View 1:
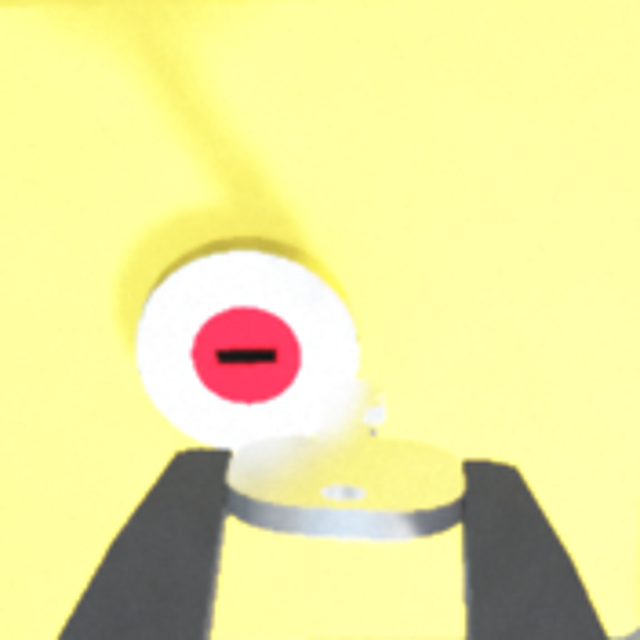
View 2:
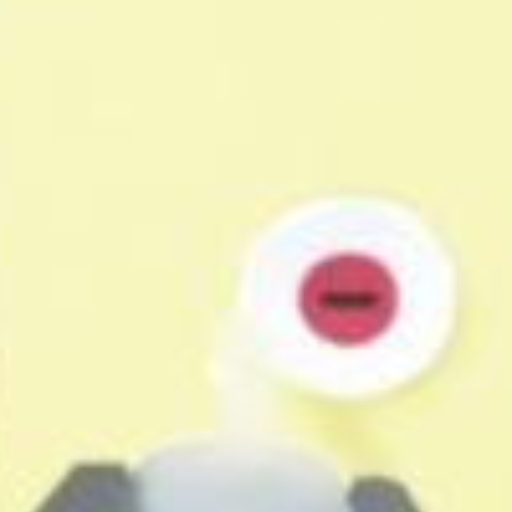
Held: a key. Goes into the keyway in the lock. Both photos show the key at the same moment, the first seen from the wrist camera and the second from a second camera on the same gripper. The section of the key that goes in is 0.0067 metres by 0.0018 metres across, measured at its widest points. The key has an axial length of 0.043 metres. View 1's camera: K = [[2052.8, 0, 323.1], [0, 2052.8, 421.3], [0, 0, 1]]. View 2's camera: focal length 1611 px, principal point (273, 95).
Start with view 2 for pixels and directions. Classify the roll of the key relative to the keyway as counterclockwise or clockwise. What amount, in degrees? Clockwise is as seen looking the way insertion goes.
4 degrees clockwise
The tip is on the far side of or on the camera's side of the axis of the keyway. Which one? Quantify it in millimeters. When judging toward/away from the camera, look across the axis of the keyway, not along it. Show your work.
View 2: tip at (241, 320), keyway at (348, 300)
View 1: tip at (356, 388), keyway at (246, 356)
Let g be the gap along the axis, d the offset away from view 2's camera, and s the offset to the right in view 2
s ≈ -12.3 mm
In view 2 it looks 1.3 mm out along the axis: 0.39 g + 0.92 d + 0.08 s = 1.3
In view 1 it looks 1.8 mm out along the axis: 0.46 g - 0.87 d + 0.16 s = 1.8
Solving: g = 7.2 mm, d = -0.5 mm
Answer: 0.5 mm to the camera's side
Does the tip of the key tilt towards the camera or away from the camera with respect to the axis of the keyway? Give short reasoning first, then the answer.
If it were straight, the key would be seen about 24° from end-on
It's seen about 36° from end-on
Its rear end leans 36 - 24 = 12° away from the camera, so its tip points towards the camera
Answer: towards
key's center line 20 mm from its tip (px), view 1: (350, 444)
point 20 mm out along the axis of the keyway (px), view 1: (233, 445)
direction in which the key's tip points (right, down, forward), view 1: [0.05, -0.29, 0.96]
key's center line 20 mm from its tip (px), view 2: (238, 437)
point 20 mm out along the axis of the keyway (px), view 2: (355, 375)
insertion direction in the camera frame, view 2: [0.01, -0.27, 0.96]
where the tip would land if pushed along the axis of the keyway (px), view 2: (243, 296)
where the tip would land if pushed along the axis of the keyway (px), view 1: (357, 358)
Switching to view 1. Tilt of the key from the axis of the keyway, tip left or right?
right
